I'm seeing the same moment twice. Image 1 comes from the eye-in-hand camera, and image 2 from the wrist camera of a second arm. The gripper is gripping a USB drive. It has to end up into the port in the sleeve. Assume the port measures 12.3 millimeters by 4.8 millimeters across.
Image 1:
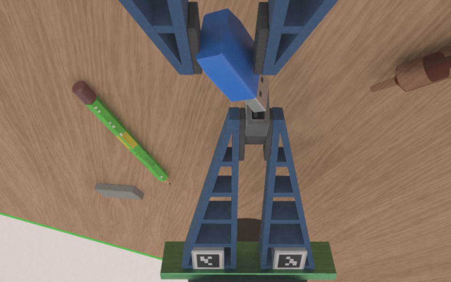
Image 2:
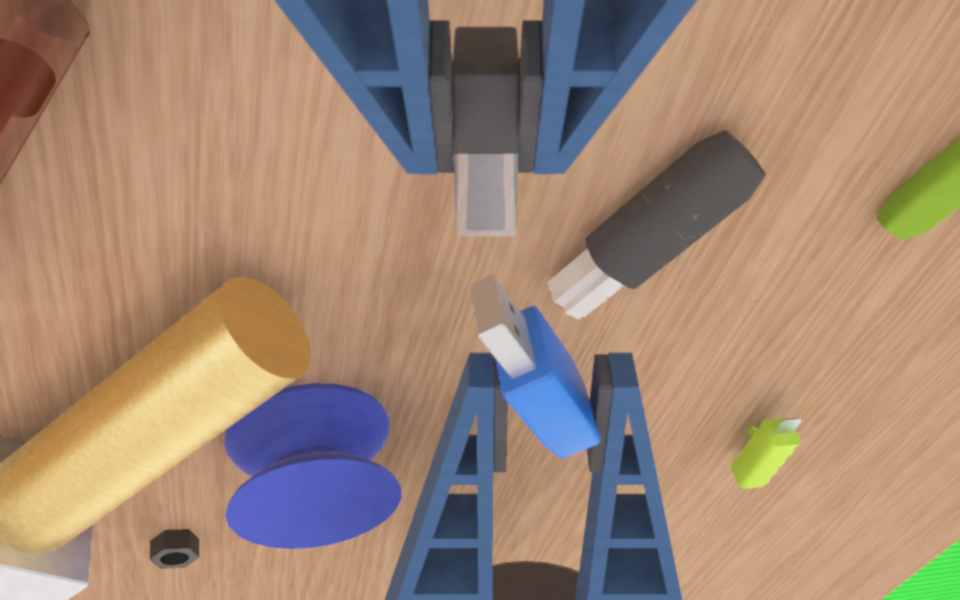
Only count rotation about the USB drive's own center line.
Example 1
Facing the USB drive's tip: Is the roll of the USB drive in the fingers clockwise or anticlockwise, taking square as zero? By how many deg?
Anticlockwise, 8°

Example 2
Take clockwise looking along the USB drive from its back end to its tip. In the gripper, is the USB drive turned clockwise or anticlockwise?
Clockwise

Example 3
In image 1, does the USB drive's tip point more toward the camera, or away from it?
Away
